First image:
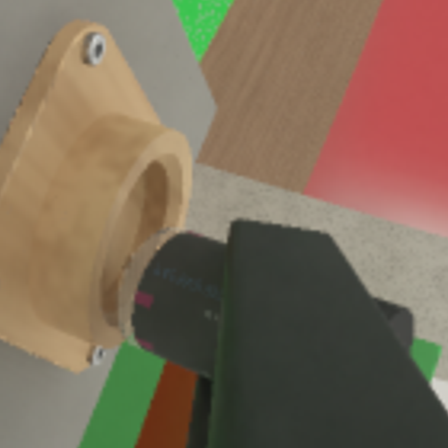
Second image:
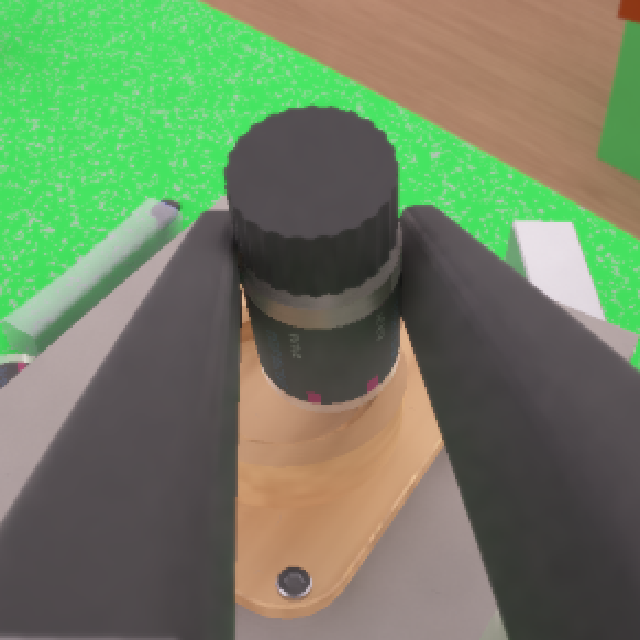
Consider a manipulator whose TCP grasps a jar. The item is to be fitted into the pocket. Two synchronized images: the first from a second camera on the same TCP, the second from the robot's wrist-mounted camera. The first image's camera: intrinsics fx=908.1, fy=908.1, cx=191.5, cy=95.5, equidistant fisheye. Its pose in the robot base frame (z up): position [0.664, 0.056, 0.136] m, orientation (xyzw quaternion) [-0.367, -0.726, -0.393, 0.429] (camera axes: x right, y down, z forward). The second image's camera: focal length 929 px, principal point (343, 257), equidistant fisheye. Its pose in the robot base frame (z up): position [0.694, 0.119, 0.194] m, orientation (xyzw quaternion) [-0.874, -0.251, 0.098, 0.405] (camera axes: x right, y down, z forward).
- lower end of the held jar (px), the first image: (149, 283)
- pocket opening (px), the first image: (144, 241)
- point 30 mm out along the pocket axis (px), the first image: (309, 296)
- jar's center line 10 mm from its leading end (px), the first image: (196, 302)
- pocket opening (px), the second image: (283, 366)
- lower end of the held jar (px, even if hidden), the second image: (329, 355)
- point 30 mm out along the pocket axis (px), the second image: (280, 219)
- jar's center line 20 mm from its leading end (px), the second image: (322, 285)
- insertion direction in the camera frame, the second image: [-0.03, 0.76, 0.65]
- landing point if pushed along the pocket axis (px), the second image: (329, 365)
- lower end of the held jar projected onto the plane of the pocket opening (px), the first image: (137, 279)
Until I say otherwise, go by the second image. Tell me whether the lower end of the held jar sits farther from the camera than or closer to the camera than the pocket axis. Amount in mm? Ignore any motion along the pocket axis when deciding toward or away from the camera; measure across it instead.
0.3 mm farther
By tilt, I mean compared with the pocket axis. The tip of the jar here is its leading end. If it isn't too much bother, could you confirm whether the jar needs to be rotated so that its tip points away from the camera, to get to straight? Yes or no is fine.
No
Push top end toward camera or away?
away
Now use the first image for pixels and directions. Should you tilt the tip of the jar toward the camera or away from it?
toward
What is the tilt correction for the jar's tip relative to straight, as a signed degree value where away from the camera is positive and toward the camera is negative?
-14°
